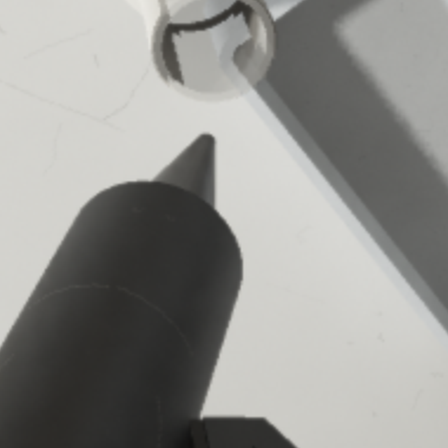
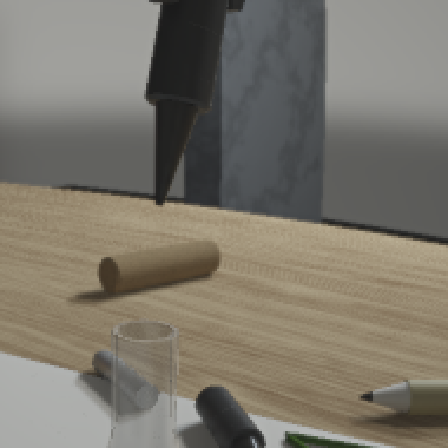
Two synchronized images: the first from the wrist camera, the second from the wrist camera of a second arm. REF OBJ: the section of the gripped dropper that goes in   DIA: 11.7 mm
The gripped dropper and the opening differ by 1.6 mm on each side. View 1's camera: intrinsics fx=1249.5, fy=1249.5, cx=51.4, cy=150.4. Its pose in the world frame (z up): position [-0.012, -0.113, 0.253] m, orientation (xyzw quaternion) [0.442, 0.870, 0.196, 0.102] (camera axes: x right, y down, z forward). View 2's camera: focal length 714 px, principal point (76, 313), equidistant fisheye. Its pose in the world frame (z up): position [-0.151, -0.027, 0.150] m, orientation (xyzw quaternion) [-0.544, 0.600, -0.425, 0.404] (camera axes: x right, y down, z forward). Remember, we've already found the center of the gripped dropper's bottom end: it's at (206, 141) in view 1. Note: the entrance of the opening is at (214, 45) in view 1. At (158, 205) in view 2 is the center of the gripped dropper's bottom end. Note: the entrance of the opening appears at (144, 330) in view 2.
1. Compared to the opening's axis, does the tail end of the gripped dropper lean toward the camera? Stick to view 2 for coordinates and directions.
no
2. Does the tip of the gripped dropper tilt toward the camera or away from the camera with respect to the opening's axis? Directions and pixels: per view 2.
toward
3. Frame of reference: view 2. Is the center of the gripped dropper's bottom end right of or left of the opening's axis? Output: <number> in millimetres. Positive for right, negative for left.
3.4
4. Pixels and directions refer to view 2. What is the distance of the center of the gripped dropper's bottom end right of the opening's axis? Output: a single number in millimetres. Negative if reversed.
3.4
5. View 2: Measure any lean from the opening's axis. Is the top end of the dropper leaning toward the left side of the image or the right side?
Right side
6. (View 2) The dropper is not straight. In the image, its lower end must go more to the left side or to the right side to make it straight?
right
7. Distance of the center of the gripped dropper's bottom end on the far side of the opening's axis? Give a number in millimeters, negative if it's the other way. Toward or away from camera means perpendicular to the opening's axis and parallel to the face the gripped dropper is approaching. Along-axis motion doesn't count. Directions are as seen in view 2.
3.2
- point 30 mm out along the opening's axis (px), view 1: (242, 133)
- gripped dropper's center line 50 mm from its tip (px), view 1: (94, 395)
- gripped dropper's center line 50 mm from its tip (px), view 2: (191, 23)
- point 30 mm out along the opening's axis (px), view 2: (145, 219)
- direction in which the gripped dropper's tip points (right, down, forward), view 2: [-0.18, 0.98, 0.10]
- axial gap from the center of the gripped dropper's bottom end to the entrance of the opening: 32.9 mm
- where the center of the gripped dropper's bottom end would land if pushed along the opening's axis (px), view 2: (157, 326)
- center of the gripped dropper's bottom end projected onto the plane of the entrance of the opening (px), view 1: (181, 43)
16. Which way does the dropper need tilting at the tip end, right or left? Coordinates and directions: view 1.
Left
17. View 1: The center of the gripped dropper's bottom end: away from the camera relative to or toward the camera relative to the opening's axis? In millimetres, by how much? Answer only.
toward, 1.7 mm
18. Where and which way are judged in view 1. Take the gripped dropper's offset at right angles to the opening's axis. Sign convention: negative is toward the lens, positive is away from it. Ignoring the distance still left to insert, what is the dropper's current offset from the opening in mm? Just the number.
-1.7
